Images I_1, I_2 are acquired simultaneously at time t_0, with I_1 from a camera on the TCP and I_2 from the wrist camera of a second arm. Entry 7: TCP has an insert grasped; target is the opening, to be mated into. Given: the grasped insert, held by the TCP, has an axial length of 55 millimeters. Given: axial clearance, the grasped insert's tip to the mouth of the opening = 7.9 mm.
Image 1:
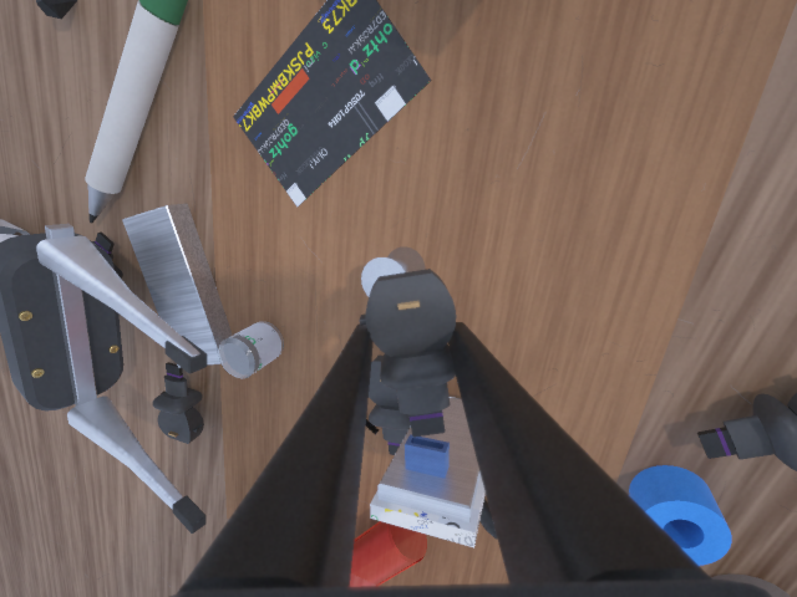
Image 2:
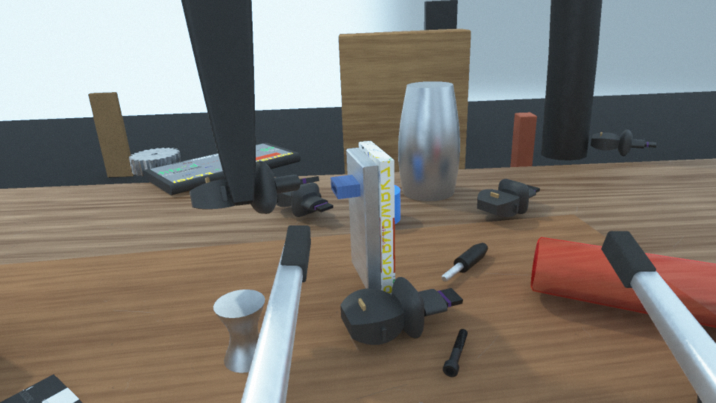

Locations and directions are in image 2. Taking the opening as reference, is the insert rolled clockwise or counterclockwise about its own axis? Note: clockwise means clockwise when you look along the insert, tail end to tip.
Counterclockwise
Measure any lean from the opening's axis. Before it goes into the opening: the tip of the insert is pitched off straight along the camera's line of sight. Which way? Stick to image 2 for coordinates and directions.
Away from the lens
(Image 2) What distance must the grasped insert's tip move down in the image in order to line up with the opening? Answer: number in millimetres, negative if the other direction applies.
5.0
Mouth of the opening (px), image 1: (427, 443)
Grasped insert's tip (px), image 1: (428, 433)
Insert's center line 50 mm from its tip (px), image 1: (406, 290)
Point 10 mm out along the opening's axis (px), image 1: (427, 418)
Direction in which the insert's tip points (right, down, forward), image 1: [0.15, 0.96, 0.25]
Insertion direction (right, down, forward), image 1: [0.02, 0.95, 0.30]
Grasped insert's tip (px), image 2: (315, 179)
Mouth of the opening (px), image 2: (334, 188)
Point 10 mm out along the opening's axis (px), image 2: (312, 190)
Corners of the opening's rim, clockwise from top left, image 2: (331, 181), (336, 189), (336, 195), (331, 187)
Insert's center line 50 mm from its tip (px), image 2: (203, 197)
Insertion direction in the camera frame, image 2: [0.97, -0.13, 0.22]
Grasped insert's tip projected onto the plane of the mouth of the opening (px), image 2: (332, 177)
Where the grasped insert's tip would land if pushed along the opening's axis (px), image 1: (428, 452)
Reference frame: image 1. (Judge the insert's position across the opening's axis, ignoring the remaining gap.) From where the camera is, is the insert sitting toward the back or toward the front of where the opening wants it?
front
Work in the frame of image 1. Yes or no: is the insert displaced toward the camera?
Yes
